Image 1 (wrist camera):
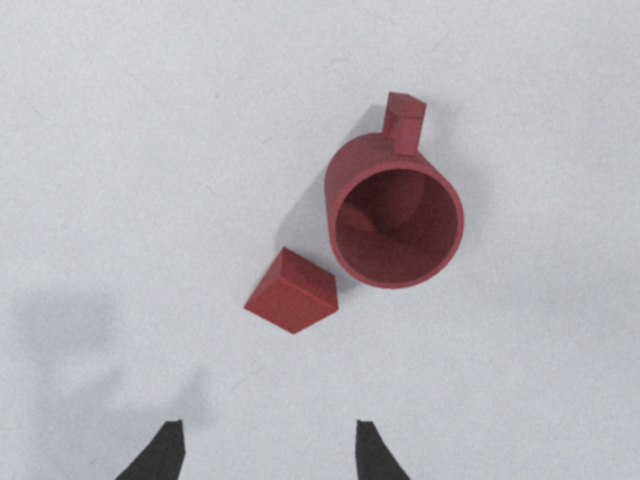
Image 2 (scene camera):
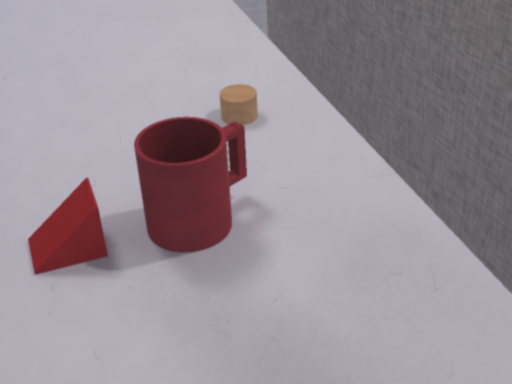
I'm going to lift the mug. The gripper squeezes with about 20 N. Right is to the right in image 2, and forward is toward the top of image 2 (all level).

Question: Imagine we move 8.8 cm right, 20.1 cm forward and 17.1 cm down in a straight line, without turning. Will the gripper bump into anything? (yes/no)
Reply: no
